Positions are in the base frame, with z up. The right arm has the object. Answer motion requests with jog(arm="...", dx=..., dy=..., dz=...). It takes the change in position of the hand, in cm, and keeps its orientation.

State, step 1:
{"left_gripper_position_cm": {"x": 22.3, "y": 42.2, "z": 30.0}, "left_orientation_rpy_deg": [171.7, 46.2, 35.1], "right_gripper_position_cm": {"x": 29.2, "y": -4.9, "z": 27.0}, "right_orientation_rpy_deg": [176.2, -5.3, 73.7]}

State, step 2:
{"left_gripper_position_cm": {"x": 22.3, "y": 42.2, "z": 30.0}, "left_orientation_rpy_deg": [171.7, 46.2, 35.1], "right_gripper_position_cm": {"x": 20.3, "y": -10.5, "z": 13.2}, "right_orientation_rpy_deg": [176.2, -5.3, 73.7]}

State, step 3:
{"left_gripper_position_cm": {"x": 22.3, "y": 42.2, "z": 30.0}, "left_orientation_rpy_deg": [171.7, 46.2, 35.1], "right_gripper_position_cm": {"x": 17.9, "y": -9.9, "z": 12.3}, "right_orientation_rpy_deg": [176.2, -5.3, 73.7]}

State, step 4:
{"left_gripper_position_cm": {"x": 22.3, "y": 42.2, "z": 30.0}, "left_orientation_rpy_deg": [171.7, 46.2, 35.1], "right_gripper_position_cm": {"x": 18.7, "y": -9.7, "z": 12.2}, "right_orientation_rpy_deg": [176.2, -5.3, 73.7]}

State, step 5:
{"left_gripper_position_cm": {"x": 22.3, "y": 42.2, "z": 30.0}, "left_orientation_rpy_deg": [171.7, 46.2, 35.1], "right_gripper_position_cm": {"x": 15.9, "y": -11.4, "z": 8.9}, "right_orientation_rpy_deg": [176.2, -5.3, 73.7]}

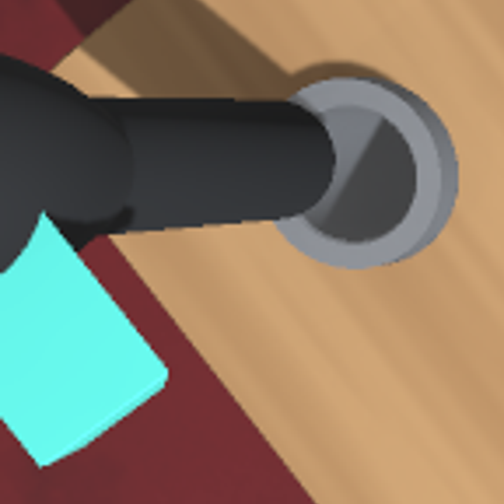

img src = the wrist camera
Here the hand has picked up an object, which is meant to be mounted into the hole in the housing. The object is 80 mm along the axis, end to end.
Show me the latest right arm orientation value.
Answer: [176.2, -5.3, 73.7]

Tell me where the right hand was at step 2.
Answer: {"x": 20.3, "y": -10.5, "z": 13.2}

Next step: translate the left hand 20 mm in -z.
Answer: jog(arm="left", dx=0.0, dy=0.0, dz=-2.0)

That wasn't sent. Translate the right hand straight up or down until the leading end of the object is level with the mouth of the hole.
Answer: jog(arm="right", dx=0.0, dy=0.0, dz=-0.1)
